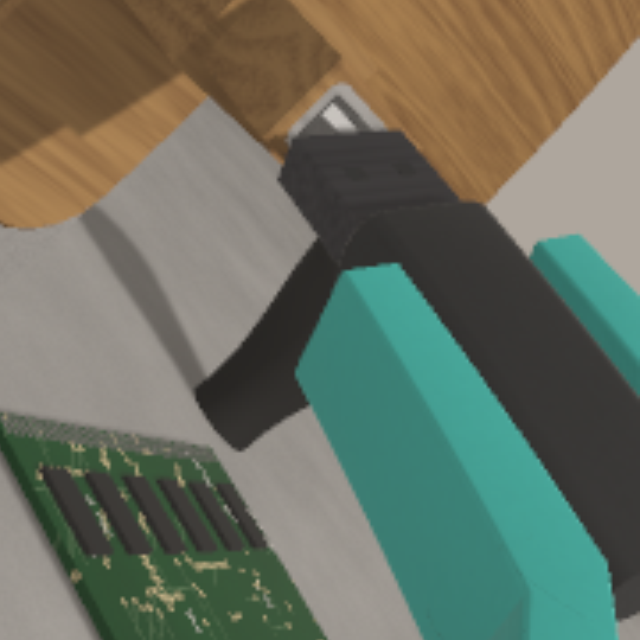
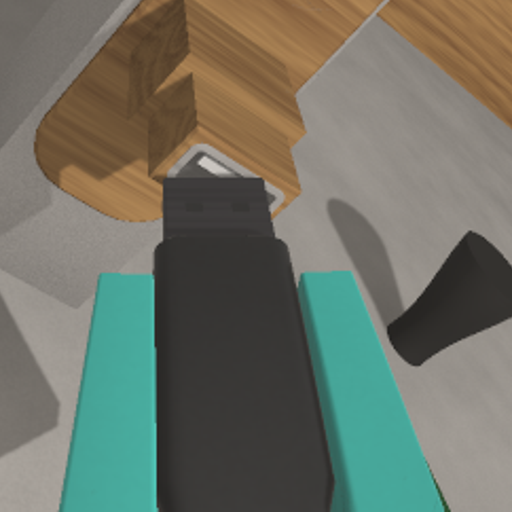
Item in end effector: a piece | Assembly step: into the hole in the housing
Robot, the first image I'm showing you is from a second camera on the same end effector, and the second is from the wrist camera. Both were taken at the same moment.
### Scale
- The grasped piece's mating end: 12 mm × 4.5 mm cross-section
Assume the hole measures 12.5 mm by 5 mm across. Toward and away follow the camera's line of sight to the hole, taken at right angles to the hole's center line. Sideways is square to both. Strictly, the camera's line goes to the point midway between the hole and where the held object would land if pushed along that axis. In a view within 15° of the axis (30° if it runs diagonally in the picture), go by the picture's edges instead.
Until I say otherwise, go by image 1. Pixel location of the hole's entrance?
(348, 146)
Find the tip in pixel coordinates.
(339, 153)
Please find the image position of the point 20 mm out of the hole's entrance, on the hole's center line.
(467, 298)
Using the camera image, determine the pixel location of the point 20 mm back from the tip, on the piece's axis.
(459, 309)
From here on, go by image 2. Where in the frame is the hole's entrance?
(226, 187)
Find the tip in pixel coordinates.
(212, 191)
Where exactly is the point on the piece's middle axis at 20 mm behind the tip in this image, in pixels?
(225, 313)
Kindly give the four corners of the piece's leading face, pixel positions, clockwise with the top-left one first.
(163, 176), (263, 176), (259, 205), (162, 205)
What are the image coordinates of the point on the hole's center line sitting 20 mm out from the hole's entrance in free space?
(242, 306)
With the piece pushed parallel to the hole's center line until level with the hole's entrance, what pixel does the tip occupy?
(211, 185)
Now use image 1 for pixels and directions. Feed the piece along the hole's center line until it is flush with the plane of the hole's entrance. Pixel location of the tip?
(333, 145)
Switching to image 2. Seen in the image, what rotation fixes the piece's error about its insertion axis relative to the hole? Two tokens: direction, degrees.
clockwise 36.2
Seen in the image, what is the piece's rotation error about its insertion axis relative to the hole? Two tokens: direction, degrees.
anticlockwise 36.2
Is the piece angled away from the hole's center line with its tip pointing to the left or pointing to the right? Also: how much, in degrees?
0.0 deg
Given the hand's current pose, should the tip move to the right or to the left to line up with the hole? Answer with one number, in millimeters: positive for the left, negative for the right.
-1.8
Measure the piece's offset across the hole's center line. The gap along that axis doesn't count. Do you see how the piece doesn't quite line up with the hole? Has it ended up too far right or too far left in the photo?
It's ended up too far left.
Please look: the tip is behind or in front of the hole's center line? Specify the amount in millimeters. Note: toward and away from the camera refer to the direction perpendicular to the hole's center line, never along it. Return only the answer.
0.6 mm in front
